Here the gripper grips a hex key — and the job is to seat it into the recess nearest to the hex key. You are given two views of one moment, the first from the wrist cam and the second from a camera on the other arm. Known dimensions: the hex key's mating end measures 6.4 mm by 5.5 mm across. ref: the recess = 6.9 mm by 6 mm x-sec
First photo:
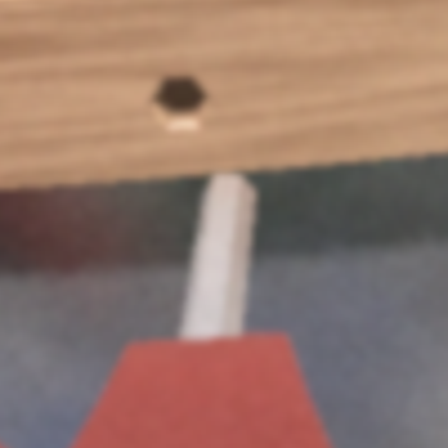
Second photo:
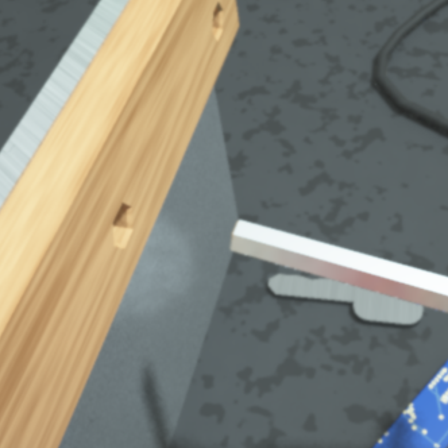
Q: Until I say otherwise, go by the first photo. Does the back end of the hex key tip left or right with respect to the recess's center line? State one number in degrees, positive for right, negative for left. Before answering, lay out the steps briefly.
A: Tip at (229, 192)
20 mm back along its center line: (218, 278)
If it were straight, that would be at (229, 259)
The difference has a component of 10.0 px left
At about 8.95 px/mm, that's 10.0 / 8.95 = 1.1 mm
Its back end leans asin(1.1 / 20) = 3° that way, so its tip points right
Answer: -3
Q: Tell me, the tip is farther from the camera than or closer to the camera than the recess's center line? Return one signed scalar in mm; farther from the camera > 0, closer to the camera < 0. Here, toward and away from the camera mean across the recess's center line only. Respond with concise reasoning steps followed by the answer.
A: The first photo: tip at (229, 192), recess at (180, 102)
The second photo: tip at (234, 235), recess at (123, 225)
Let g be the gap along the axis, d the offset away from the first photo's camera, and s the offset to the right in the first photo
s ≈ 7.0 mm
In the first photo it looks 10.6 mm out along the axis: 0.31 g + 0.95 d - 0.06 s = 10.6
In the second photo it looks 19.6 mm out along the axis: 0.91 g + 0.3 d + 0.28 s = 19.6
Solving: g = 17.4 mm, d = 5.9 mm
Answer: 5.9
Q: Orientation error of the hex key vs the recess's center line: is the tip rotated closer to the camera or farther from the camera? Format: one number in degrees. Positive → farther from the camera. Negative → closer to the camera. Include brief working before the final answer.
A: Tip at (229, 192)
20 mm back along its center line: (218, 278)
If it were straight, that would be at (229, 259)
The difference has a component of 21.2 px farther from the camera
At about 8.03 px/mm, that's 21.2 / 8.03 = 2.6 mm
Its back end leans asin(2.6 / 20) = 7° that way, so its tip points closer to the camera
Answer: -7
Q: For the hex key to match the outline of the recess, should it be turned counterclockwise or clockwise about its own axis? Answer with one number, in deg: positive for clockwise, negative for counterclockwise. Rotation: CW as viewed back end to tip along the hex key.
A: 1
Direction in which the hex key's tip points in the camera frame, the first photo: [0.11, -0.30, 0.95]
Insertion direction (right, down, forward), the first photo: [0.05, -0.17, 0.98]
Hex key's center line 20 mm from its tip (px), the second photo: (342, 266)
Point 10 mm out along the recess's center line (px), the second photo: (178, 233)
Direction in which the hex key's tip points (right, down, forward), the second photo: [-0.95, -0.27, 0.16]
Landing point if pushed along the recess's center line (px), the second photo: (144, 222)
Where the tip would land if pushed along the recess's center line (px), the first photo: (229, 145)
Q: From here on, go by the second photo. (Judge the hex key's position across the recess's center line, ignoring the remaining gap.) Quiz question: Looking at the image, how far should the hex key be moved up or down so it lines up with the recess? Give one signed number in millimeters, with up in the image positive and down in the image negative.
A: -1.1 mm
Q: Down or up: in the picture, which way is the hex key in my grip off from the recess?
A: up
